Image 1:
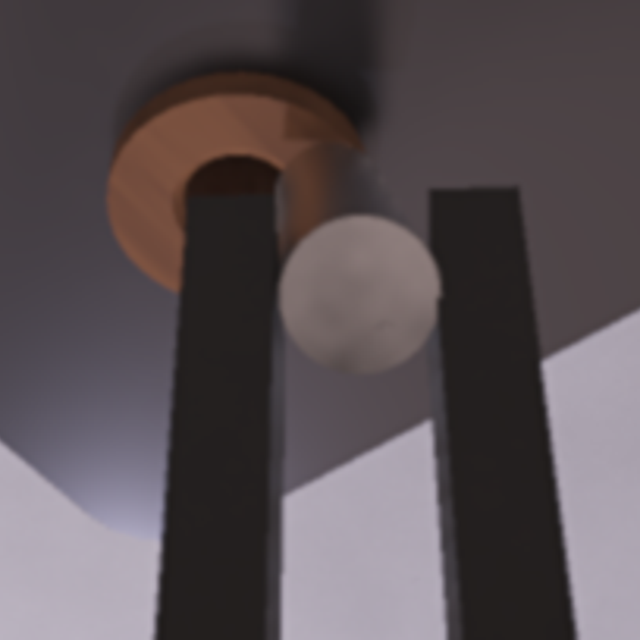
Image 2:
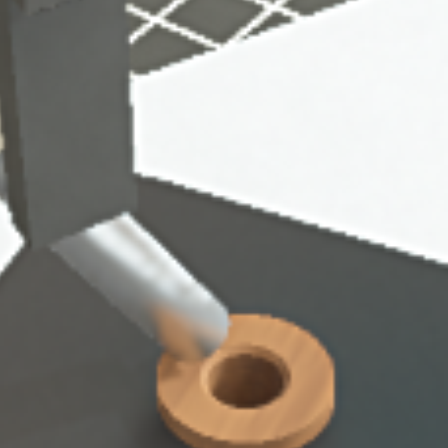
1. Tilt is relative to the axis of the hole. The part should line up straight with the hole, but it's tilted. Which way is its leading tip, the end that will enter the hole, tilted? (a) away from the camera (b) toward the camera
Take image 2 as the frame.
a

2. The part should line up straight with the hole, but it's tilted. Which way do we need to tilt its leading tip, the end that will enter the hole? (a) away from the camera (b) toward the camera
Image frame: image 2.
b

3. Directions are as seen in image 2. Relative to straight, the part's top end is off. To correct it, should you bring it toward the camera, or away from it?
away

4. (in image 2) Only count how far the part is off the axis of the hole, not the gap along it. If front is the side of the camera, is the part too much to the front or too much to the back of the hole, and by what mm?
Too much to the back, 6.7 mm.

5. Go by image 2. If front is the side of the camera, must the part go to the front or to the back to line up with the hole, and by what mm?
To the front, 6.7 mm.

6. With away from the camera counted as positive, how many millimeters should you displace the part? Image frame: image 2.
-6.7 mm

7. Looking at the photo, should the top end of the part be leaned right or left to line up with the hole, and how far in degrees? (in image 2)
Right, 27.7°

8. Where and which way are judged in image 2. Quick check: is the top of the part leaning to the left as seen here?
Yes.

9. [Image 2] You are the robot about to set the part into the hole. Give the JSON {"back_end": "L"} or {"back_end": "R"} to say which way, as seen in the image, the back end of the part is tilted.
{"back_end": "L"}

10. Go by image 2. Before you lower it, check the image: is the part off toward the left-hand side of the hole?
Yes

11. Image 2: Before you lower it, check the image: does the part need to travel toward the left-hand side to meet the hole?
No

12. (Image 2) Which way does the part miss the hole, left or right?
left
